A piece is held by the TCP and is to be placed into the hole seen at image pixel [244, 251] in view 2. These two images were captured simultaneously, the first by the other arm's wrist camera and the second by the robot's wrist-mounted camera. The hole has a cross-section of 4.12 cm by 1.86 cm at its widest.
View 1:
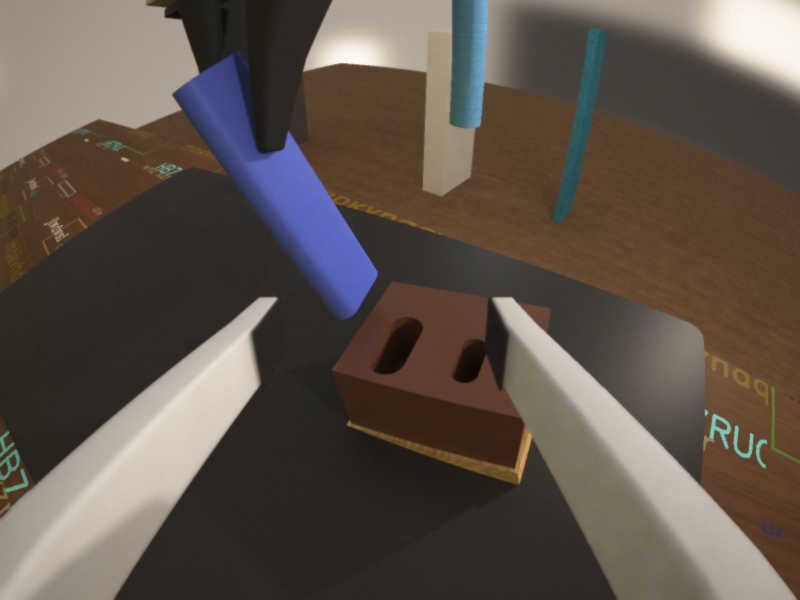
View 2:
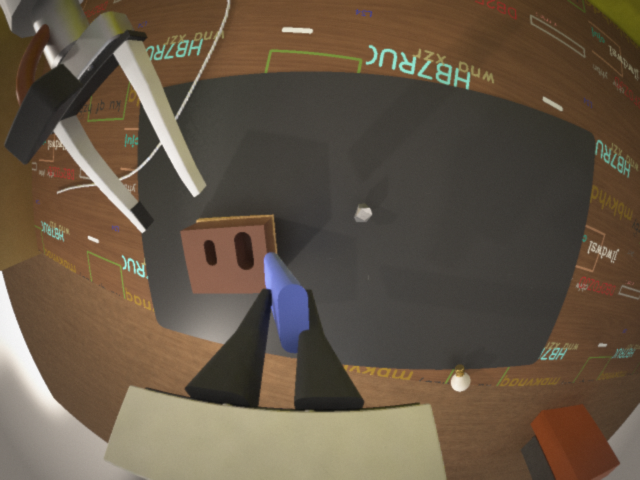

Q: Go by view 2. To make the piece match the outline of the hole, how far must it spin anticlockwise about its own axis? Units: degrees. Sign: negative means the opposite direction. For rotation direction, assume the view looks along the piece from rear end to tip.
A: 3

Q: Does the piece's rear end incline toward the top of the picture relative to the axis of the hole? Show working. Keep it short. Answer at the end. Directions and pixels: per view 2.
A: Tip at [272, 271]
50 mm back along its center line: [277, 282]
If it were straight, that would be at [262, 294]
The difference has a component of 10.5 px toward the top of the picture
At about 1.12 px/mm, that's 10.5 / 1.12 = 9.4 mm
Its rear end leans asin(9.4 / 50) = 11° that way, so its tip points toward the bottom of the picture
Final answer: yes

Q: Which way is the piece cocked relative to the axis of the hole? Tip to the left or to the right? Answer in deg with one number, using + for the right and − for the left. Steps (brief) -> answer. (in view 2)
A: Tip at [272, 271]
50 mm back along its center line: [277, 282]
If it were straight, that would be at [262, 294]
The difference has a component of 15.2 px to the right
At about 1.22 px/mm, that's 15.2 / 1.22 = 12.5 mm
Its rear end leans asin(12.5 / 50) = 14° that way, so its tip points to the left
Final answer: -14

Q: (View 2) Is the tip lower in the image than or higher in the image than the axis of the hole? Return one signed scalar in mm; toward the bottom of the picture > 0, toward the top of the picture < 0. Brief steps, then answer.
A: Tip at [272, 271], hole at [244, 251]
Gap along the axis ≈ 12.7 mm
Pushed straight in, it lands at [274, 266]
Its miss has a component of 15.0 px toward the bottom of the picture
Scale that way ≈ 0.93 px/mm
Offset = 15.0 / 0.93 = 16.1 mm
Final answer: 16.1
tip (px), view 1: [356, 293]
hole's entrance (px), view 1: [396, 344]
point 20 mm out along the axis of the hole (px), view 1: [391, 314]
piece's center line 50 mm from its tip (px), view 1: [306, 222]
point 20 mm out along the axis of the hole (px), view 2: [238, 257]
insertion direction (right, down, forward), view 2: [0.00, -0.26, 0.96]
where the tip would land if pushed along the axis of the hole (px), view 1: [360, 311]

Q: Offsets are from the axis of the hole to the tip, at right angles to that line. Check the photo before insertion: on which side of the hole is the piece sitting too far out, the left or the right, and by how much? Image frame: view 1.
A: The left, 14.8 mm

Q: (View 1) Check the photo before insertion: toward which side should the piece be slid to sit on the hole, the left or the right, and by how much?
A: The right, 14.8 mm
